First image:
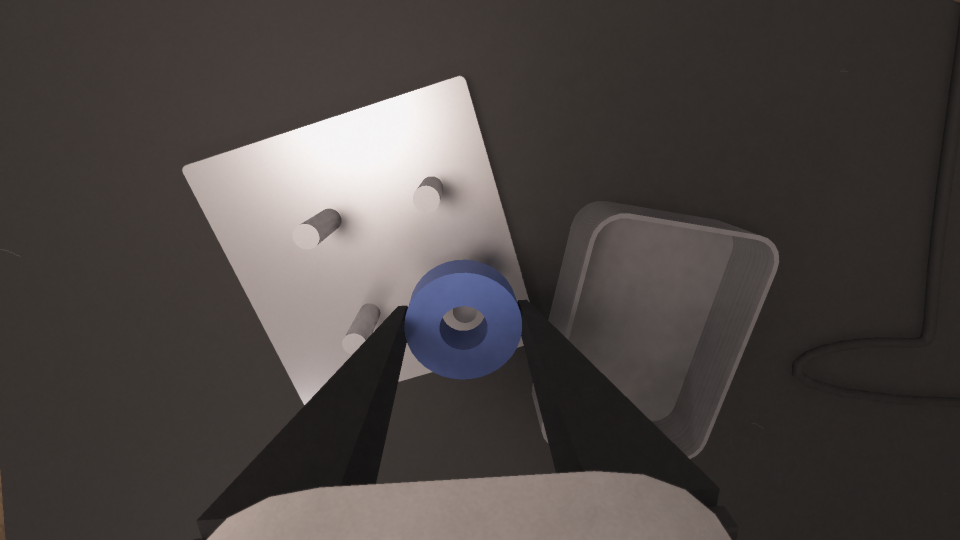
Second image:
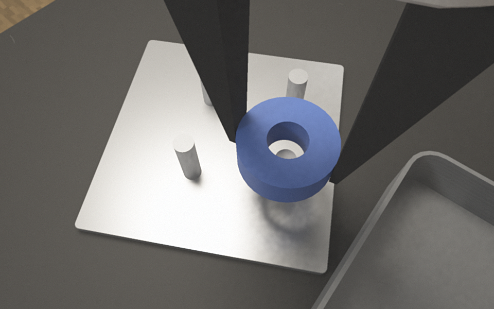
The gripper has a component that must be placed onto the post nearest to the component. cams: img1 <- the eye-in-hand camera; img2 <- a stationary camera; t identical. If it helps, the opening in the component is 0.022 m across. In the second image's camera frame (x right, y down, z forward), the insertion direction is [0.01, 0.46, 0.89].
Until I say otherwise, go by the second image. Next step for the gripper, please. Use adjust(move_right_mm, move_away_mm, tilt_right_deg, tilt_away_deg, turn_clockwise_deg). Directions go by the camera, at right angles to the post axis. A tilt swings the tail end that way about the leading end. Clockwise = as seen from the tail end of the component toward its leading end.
adjust(0.6, -0.8, 0, 0, 0)

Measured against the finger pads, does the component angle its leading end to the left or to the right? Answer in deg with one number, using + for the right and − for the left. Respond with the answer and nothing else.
0
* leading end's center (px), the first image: (463,310)
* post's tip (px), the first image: (465,311)
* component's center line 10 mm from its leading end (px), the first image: (463,319)
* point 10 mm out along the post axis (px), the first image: (465,320)
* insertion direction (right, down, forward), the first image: [-0.04, -0.32, 0.95]
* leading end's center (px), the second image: (285,157)
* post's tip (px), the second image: (285,158)
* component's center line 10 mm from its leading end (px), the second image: (286,148)
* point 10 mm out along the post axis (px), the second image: (287,150)
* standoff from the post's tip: 0 mm
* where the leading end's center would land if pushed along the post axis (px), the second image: (284,157)
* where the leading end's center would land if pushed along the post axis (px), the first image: (463,310)
